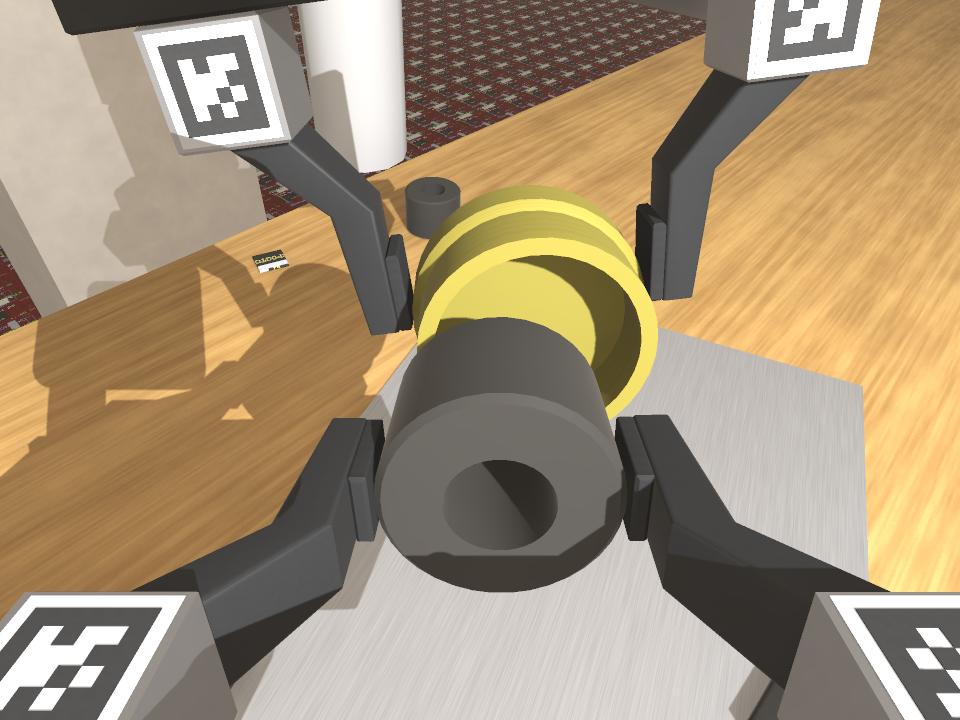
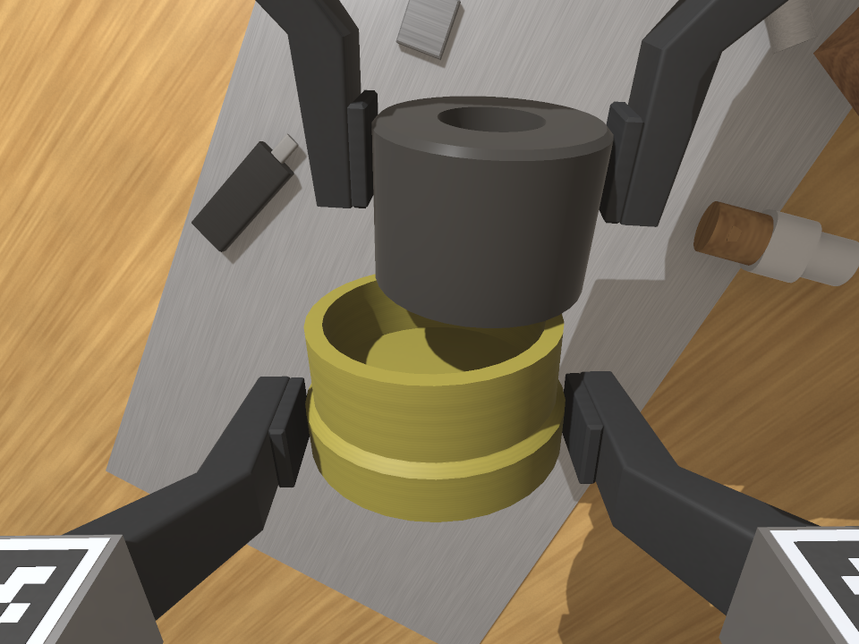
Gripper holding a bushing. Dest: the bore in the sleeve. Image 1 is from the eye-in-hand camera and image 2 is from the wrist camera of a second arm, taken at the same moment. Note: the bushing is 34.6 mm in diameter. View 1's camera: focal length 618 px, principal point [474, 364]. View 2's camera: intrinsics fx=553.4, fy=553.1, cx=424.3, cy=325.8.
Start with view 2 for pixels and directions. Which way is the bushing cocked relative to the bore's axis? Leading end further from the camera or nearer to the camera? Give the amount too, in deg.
Further, 5.0°
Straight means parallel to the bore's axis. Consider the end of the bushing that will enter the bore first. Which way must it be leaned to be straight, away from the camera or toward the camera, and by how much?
Toward the camera, 5.0°
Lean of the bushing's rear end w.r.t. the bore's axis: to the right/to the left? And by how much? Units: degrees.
Right, 3.1°
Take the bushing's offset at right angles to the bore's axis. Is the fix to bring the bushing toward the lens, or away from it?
Toward the lens, 8.7 mm.
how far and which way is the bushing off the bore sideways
7.2 mm right
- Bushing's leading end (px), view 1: [498, 410]
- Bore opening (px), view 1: [537, 352]
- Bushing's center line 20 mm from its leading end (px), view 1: [499, 484]
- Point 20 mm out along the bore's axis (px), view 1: [554, 425]
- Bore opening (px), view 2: [433, 314]
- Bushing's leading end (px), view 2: [477, 272]
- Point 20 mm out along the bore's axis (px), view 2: [431, 188]
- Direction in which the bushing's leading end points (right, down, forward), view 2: [-0.03, 0.84, 0.55]
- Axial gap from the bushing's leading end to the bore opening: 3.6 mm
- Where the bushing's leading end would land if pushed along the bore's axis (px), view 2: [477, 291]
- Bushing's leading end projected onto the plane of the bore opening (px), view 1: [497, 397]
